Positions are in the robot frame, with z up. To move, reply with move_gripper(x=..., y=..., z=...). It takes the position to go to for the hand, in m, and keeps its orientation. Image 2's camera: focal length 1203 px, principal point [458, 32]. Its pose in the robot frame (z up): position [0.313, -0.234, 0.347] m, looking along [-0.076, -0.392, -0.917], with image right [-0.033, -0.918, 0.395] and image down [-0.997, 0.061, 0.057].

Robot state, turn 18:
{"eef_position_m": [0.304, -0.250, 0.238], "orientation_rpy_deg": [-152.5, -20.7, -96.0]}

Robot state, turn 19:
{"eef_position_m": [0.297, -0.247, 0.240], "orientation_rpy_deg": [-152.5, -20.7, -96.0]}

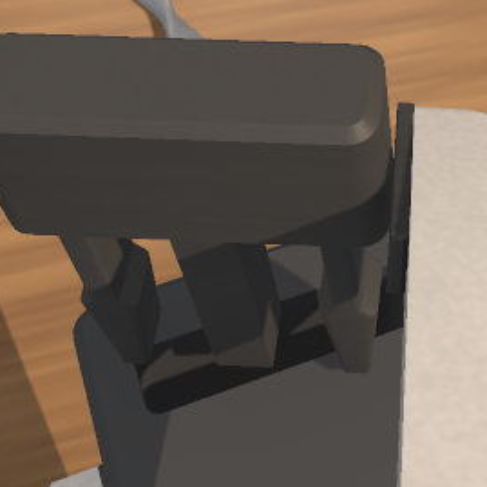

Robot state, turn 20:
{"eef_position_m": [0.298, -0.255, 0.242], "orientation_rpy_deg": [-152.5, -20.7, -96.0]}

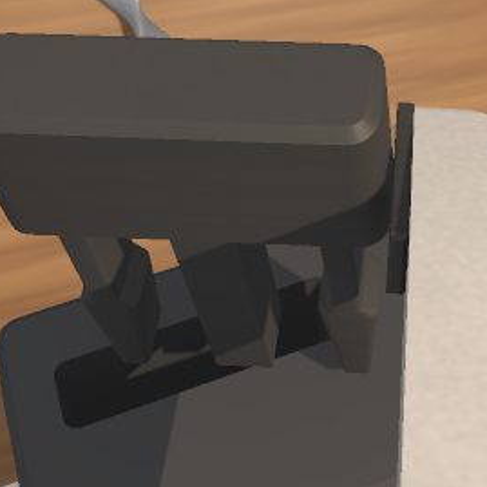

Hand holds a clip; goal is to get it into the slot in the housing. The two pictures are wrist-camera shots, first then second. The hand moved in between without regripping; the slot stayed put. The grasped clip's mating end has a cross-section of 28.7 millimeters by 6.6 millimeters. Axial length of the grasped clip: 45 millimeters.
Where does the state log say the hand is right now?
[0.298, -0.255, 0.242]
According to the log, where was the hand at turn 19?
[0.297, -0.247, 0.240]
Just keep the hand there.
move_gripper(x=0.298, y=-0.255, z=0.242)
